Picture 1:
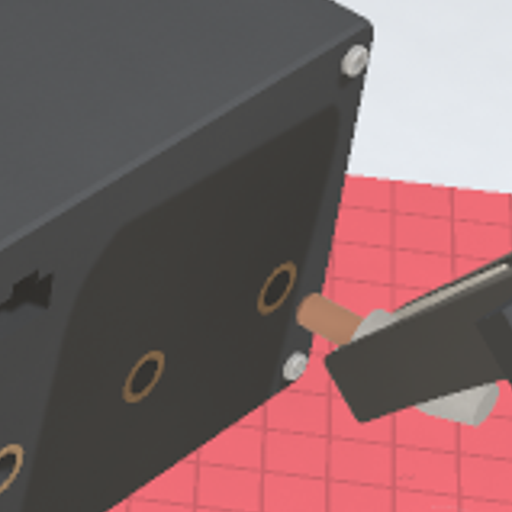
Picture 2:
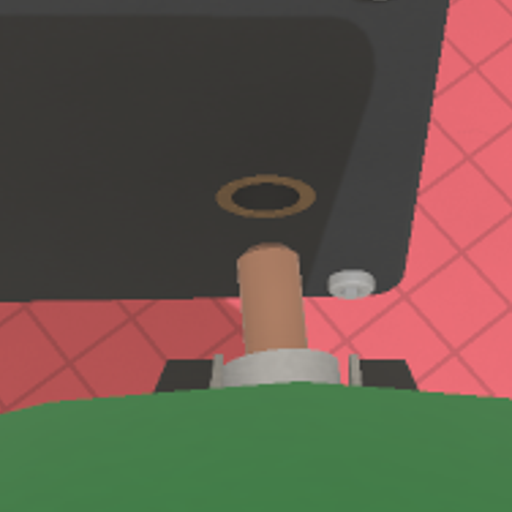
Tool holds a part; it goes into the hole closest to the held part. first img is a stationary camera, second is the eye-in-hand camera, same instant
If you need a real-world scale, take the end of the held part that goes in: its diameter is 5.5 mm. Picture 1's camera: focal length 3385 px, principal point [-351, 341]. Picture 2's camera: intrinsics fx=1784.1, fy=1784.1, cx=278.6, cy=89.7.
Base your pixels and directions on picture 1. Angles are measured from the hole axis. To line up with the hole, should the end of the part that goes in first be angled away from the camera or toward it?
away
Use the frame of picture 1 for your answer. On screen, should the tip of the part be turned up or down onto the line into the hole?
up
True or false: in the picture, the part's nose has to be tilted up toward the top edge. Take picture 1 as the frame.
True
